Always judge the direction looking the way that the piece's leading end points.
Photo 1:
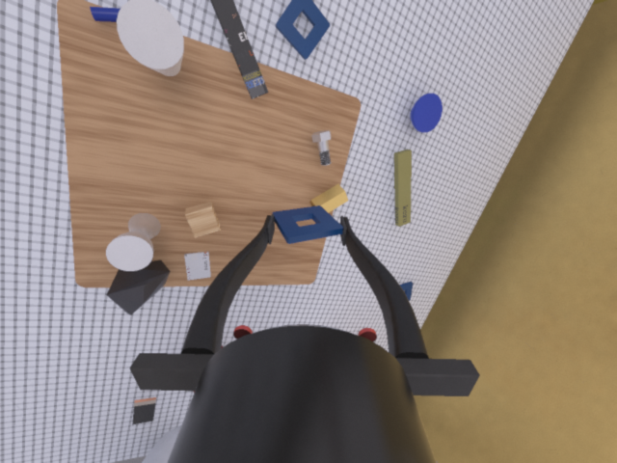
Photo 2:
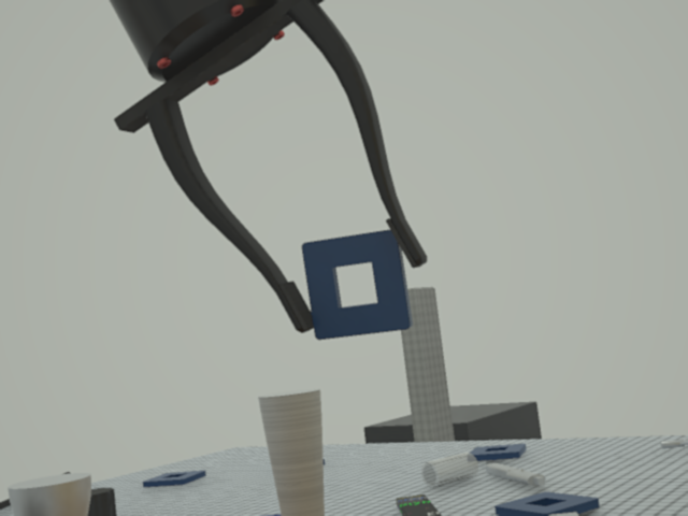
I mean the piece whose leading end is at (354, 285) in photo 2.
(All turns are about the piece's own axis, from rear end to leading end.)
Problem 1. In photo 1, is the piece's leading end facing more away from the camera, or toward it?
away
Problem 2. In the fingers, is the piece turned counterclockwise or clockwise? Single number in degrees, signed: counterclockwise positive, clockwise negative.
22
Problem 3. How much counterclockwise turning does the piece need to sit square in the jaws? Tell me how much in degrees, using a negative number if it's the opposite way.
-22
